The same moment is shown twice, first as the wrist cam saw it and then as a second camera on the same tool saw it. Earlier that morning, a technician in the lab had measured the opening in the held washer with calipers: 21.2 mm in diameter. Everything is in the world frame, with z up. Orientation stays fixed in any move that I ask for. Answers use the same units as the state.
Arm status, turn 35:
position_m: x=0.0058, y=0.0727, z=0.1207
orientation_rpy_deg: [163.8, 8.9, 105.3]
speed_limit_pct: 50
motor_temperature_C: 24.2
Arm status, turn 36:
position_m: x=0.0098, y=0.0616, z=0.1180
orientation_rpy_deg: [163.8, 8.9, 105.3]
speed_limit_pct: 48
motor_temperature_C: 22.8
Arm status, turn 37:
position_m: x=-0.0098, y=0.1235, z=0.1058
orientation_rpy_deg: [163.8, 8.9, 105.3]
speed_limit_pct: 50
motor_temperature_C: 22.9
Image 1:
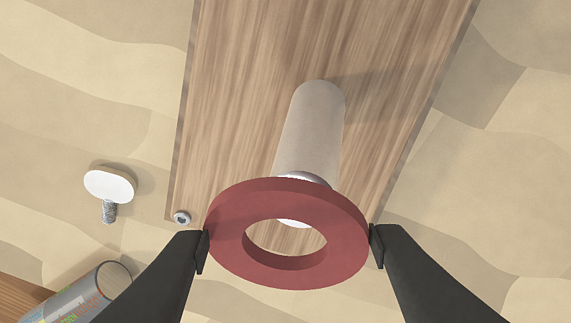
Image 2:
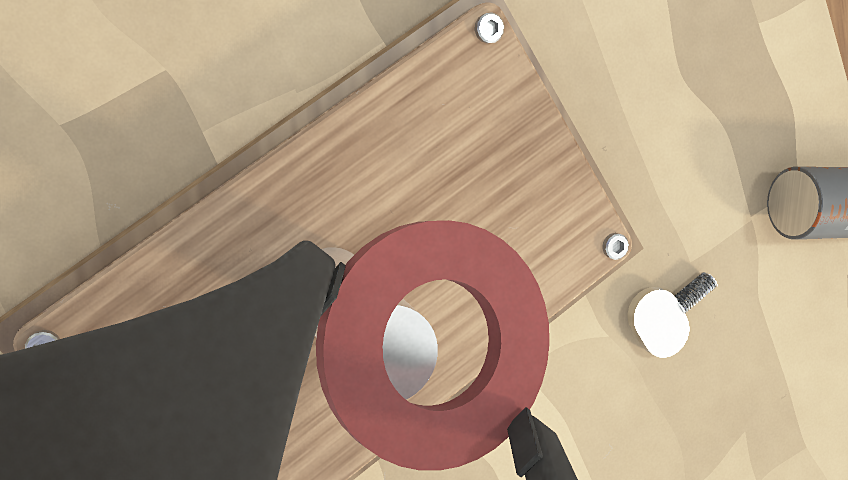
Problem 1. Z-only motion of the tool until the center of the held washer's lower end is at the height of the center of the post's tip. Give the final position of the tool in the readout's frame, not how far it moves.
x=-0.0098, y=0.1235, z=0.1016

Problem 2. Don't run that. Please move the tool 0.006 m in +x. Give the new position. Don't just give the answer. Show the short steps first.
Now at x=-0.0098, y=0.1235, z=0.1058
Move by x=0.0060, y=0.0000, z=0.0000
x: -0.0098 + 0.0060 = -0.0038
y: 0.1235 + 0.0000 = 0.1235
z: 0.1058 + 0.0000 = 0.1058
=> x=-0.0038, y=0.1235, z=0.1058

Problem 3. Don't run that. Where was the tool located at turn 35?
x=0.0058, y=0.0727, z=0.1207
